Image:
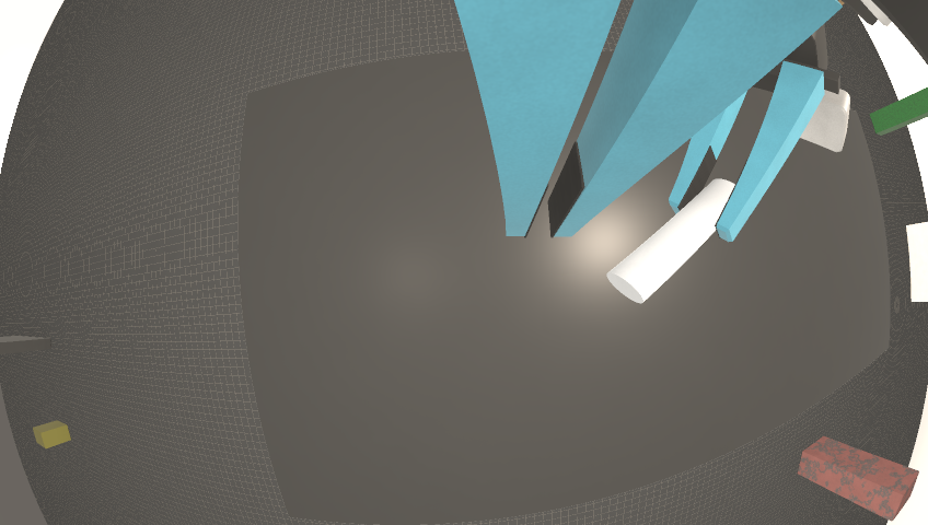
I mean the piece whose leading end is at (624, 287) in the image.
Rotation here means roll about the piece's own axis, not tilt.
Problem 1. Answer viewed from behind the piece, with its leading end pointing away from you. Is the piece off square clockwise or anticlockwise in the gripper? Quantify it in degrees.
0°
